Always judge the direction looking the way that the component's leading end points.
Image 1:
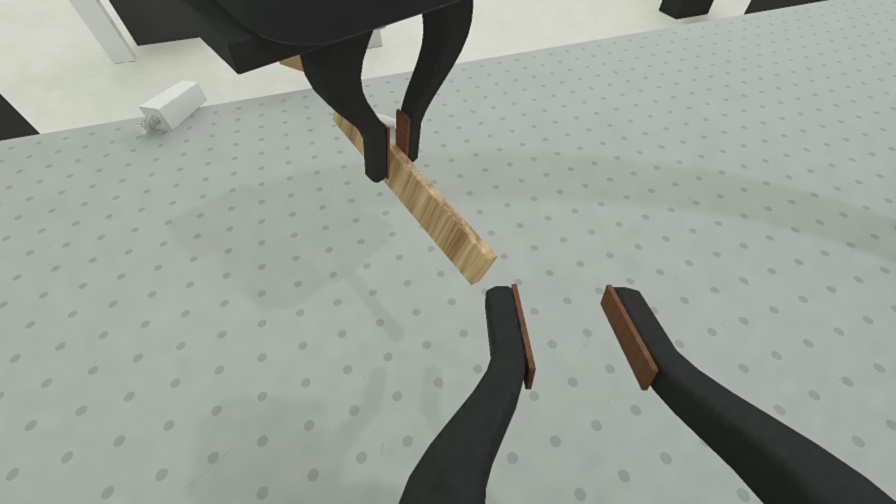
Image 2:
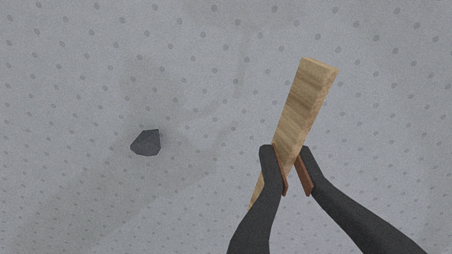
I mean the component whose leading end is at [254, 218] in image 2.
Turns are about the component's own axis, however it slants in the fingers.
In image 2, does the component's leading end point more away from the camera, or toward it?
Away
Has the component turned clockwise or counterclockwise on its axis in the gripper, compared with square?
Counterclockwise
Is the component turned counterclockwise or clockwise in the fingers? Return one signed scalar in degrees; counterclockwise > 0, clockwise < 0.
19.6
